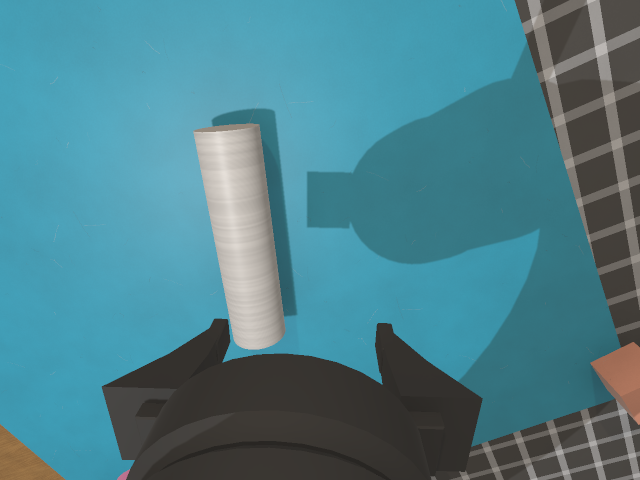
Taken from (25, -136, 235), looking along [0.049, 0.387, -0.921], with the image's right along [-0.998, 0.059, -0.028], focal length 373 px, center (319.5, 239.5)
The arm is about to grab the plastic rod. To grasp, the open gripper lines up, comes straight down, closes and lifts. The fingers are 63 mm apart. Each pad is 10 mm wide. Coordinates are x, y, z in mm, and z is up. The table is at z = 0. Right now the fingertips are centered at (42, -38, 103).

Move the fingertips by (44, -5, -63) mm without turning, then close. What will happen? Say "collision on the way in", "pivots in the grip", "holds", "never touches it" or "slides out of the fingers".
never touches it

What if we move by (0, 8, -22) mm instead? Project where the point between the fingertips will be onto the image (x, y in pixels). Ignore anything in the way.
(306, 319)

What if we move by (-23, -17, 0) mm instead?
(353, 296)

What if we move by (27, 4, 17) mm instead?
(232, 369)

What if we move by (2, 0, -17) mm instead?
(301, 310)
